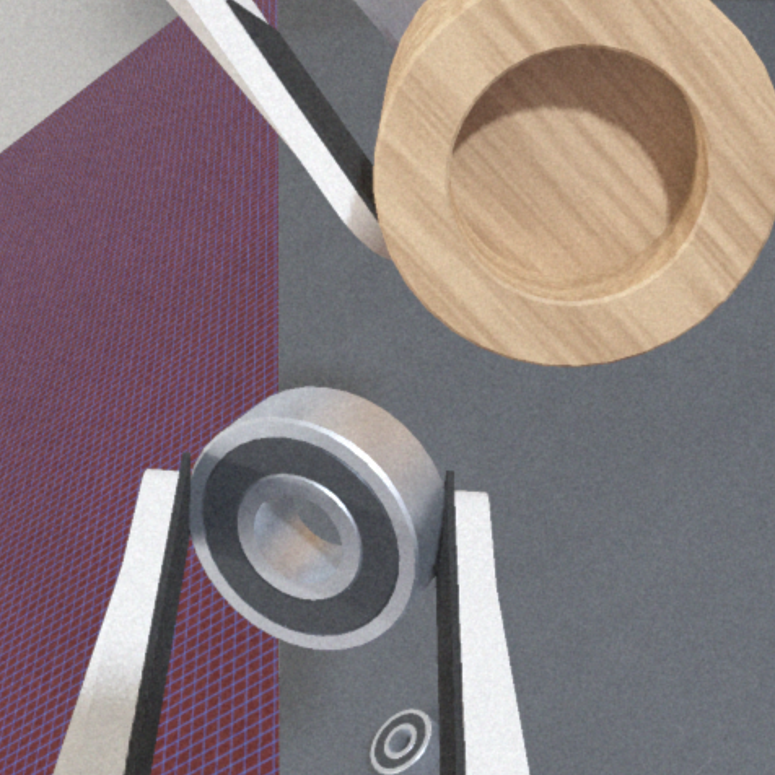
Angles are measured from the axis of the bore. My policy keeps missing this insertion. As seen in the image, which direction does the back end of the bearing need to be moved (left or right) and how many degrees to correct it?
Right, 21.6 degrees
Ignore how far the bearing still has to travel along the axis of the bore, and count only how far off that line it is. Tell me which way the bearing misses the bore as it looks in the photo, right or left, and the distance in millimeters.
Left, 22.8 millimeters
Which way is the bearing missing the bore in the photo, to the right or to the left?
It's missing it to the left.
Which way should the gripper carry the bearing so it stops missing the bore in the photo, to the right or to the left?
It should carry it to the right.
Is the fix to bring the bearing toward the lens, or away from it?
Toward the lens, 26.2 mm.
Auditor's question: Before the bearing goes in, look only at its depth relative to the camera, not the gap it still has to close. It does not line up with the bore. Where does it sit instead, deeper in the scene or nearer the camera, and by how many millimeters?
Deeper in the scene, 26.2 mm
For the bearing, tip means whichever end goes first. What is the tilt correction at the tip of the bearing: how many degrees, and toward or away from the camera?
2.6° toward the camera
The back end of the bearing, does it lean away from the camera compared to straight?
No
